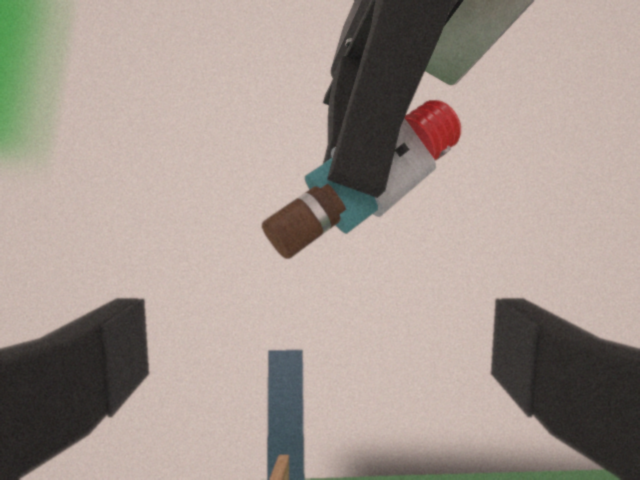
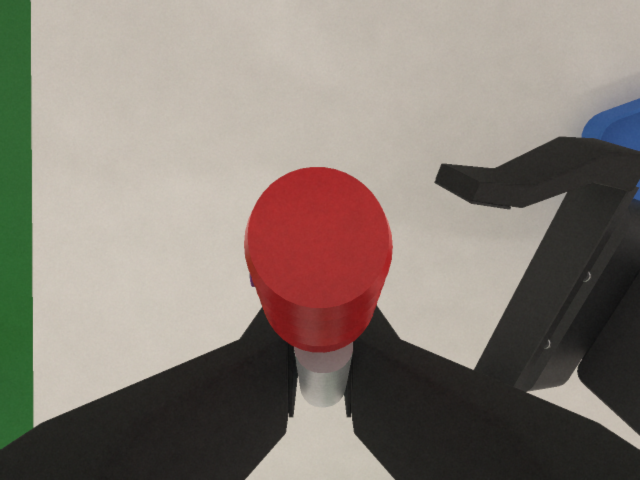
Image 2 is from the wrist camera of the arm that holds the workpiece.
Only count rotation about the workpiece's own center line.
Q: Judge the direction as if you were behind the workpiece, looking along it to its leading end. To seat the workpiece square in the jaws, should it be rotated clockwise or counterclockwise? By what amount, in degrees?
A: clockwise, 5 degrees
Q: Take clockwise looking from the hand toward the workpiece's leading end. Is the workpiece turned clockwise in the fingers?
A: no
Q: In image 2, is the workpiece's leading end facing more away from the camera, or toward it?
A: away
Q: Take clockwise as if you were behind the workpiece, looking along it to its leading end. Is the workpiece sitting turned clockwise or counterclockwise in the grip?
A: counterclockwise
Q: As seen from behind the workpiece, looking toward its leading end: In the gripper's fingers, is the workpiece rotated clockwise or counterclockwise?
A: counterclockwise
